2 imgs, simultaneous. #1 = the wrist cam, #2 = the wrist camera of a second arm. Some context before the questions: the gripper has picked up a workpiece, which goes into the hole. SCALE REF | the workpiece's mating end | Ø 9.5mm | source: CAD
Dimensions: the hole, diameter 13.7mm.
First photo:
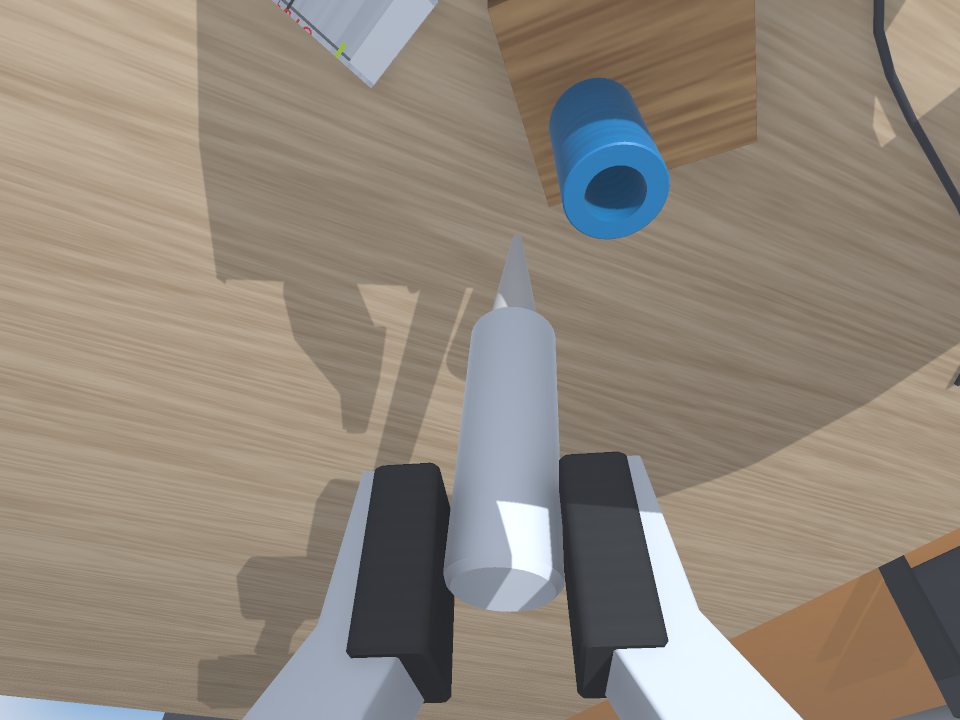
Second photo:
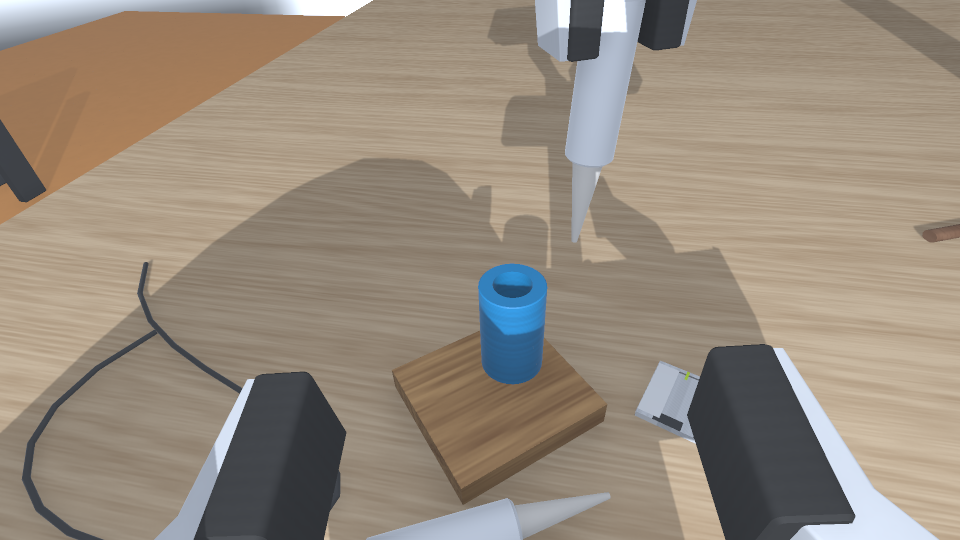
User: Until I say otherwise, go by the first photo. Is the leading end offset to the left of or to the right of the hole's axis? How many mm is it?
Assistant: 22.3 mm left
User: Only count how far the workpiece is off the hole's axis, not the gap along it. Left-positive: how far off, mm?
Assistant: 22.3 mm
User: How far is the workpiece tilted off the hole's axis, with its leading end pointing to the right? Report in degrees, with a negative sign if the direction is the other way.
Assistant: 3
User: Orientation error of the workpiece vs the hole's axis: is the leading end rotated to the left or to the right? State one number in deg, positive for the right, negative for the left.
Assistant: 3
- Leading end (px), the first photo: (517, 238)
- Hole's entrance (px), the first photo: (615, 194)
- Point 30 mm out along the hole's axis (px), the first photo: (641, 275)
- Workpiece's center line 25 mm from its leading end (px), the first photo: (513, 315)
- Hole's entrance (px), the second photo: (512, 284)
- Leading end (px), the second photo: (574, 240)
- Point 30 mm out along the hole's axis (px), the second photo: (513, 209)
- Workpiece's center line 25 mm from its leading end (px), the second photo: (585, 174)
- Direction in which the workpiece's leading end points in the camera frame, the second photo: [-0.03, 0.78, 0.62]
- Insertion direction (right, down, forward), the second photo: [0.02, 0.77, 0.63]
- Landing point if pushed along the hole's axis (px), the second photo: (571, 268)
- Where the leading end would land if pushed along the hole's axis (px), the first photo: (515, 209)
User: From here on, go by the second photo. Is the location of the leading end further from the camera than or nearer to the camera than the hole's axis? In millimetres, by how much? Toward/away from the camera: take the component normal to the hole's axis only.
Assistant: 10.4 mm further
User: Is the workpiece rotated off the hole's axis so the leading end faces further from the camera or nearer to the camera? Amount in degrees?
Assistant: 1° nearer
